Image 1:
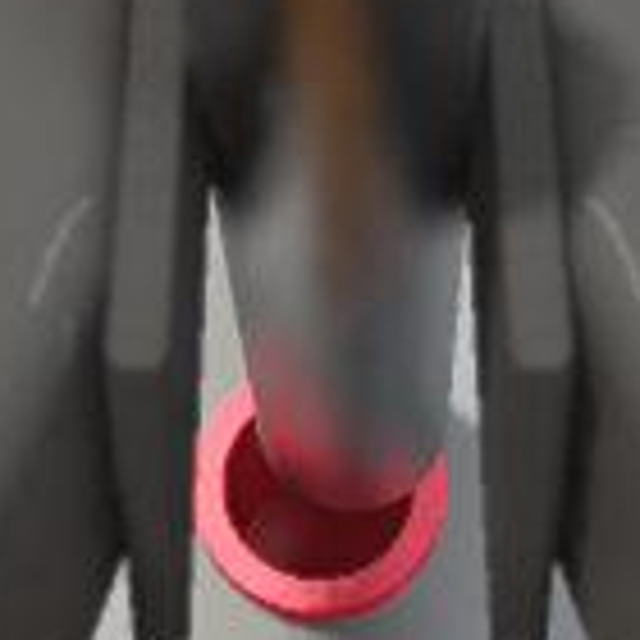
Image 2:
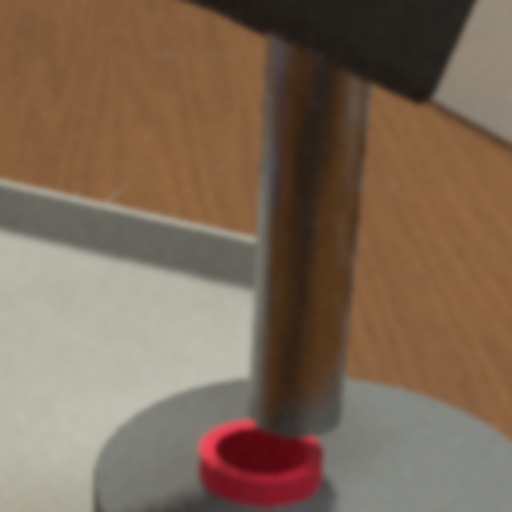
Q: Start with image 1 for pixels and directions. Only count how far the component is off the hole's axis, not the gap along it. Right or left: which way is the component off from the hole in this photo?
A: It's off to the right.
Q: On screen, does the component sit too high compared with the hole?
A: Yes
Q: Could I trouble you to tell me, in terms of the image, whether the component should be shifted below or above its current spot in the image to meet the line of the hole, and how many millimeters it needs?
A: Below, 3.2 mm
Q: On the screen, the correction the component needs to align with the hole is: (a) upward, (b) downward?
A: (b) downward
